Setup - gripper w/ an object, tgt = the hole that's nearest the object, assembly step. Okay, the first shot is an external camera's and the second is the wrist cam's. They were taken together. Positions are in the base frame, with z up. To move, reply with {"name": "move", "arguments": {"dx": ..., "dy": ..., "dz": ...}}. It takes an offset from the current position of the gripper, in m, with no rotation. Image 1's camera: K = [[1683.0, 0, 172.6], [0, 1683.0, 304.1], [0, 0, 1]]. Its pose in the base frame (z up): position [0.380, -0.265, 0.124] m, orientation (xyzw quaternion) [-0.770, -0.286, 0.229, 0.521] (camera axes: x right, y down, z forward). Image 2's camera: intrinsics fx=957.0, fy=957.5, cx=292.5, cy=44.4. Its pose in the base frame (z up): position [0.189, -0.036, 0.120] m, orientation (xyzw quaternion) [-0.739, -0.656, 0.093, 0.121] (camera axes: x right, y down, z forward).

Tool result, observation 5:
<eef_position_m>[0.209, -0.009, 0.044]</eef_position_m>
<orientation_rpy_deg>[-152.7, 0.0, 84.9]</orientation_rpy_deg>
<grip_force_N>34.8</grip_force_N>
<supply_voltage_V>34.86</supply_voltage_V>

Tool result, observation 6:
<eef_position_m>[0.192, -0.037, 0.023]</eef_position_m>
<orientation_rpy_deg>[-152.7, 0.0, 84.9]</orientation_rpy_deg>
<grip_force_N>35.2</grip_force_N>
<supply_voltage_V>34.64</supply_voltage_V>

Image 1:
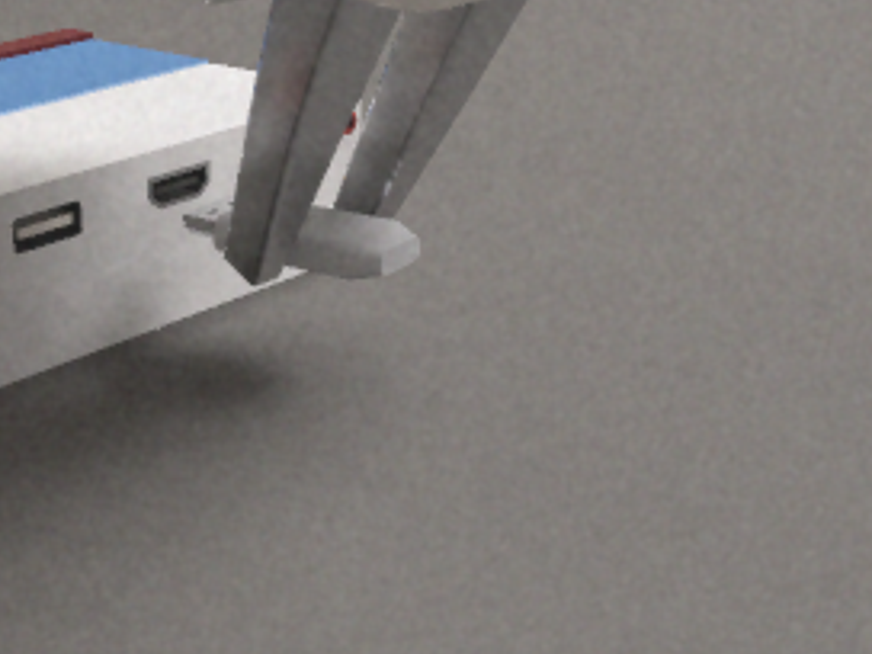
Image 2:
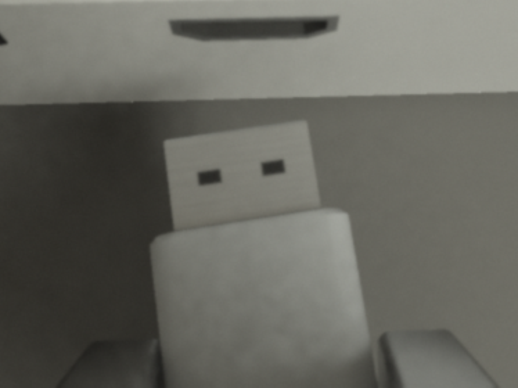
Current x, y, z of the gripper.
[0.192, -0.037, 0.023]
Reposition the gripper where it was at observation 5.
{"name": "move", "arguments": {"dx": 0.017, "dy": 0.028, "dz": 0.021}}
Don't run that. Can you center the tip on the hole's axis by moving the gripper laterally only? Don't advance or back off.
{"name": "move", "arguments": {"dx": 0.000, "dy": 0.002, "dz": 0.004}}
